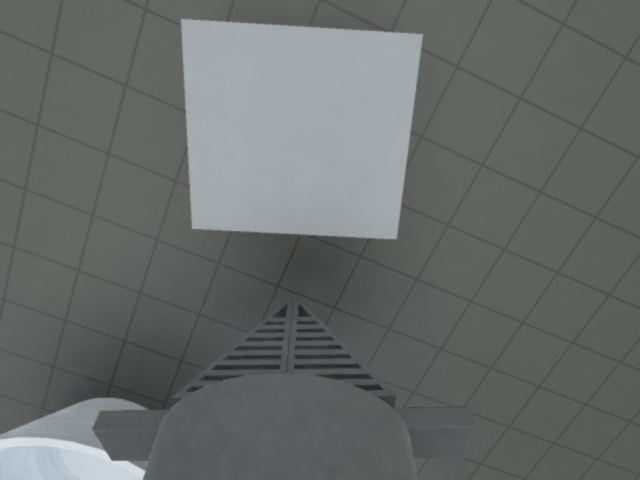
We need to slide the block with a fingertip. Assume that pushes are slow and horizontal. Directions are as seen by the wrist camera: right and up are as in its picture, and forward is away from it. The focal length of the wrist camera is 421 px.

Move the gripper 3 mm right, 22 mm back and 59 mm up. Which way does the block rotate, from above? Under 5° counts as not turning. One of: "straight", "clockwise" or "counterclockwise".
straight
